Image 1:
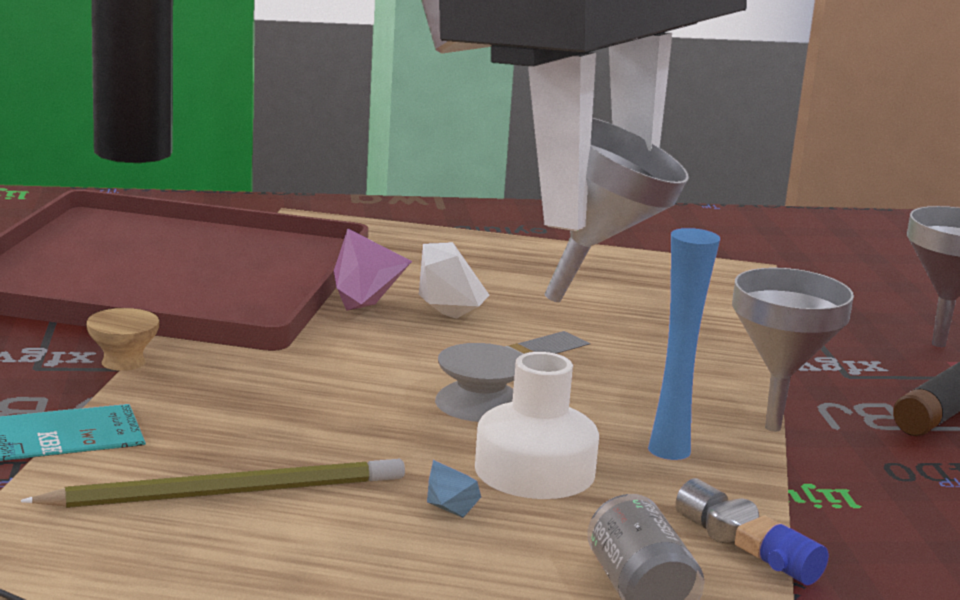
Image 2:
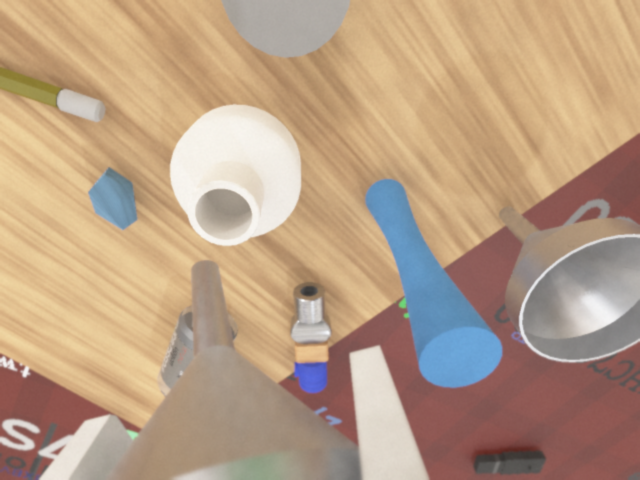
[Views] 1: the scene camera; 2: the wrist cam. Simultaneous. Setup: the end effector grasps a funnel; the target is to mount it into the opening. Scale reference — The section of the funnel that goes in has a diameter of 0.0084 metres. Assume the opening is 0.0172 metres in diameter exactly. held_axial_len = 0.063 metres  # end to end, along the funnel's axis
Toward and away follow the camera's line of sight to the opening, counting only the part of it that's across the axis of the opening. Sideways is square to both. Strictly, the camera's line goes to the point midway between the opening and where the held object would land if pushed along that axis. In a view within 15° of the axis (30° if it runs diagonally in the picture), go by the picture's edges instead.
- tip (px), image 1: (552, 297)
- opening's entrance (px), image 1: (544, 362)
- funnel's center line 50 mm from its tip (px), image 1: (611, 181)
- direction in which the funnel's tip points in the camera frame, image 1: [-0.40, 0.83, 0.38]
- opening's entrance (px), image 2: (223, 215)
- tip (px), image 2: (205, 269)
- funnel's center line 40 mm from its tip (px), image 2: (223, 431)
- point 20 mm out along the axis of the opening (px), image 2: (211, 248)
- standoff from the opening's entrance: 27.1 mm
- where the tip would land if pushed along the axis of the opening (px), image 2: (222, 220)
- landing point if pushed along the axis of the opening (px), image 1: (546, 364)

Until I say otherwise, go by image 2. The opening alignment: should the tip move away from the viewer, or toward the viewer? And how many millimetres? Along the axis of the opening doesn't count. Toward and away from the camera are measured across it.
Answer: toward, 1.9 mm

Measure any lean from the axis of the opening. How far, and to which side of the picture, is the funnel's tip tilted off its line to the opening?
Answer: 19° to the left

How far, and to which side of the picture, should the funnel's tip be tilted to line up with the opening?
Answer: 19° to the right

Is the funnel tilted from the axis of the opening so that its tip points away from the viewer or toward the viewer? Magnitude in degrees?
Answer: toward, 8 degrees

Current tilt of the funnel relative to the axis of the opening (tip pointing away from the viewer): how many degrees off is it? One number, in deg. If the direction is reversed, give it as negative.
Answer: -8

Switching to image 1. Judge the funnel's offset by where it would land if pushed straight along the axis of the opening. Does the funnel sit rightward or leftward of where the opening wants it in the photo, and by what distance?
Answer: Rightward, 0.9 mm

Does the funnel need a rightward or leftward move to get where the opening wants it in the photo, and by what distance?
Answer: Leftward, 0.9 mm
